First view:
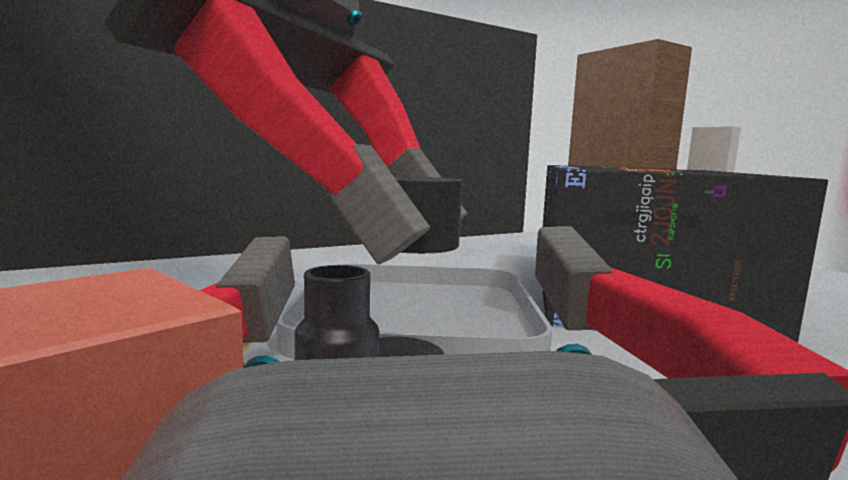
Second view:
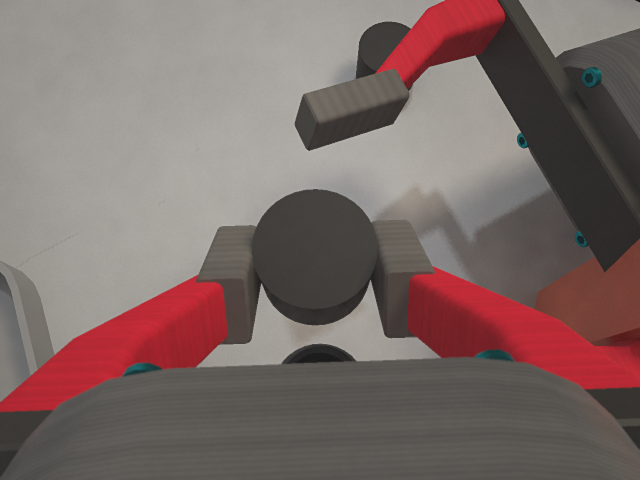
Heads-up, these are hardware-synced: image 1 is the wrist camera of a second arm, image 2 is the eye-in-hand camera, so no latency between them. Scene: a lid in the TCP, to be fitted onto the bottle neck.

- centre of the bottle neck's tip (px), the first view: (337, 271)
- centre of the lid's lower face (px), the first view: (415, 245)
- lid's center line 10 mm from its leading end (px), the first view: (416, 209)
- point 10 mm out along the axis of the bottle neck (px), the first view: (337, 239)
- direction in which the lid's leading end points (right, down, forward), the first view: [-0.03, 0.98, 0.19]
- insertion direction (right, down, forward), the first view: [-0.03, 0.98, 0.19]
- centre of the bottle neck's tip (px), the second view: (319, 388)
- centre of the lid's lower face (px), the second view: (315, 271)
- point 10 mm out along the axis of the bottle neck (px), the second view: (319, 385)
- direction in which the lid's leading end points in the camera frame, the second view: [0.00, 0.32, 0.95]
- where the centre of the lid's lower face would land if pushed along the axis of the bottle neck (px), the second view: (316, 283)
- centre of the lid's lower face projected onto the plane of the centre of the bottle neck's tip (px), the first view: (414, 281)
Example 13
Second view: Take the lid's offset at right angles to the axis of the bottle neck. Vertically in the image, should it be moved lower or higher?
Lower
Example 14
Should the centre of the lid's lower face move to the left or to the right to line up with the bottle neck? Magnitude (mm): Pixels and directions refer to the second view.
right, 1 mm
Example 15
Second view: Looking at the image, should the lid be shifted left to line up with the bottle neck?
No
